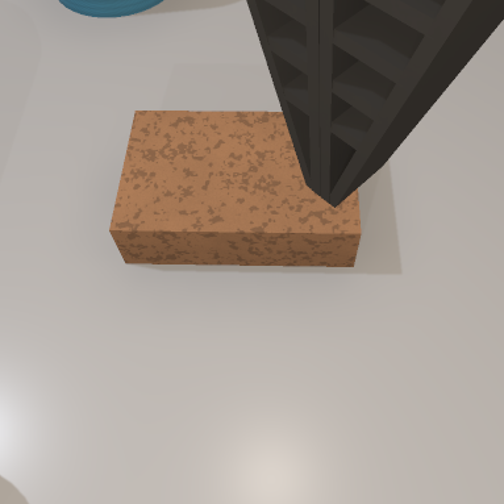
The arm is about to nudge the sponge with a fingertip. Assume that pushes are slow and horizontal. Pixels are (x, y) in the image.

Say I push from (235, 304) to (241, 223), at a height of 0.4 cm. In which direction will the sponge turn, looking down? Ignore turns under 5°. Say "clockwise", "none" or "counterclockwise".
none
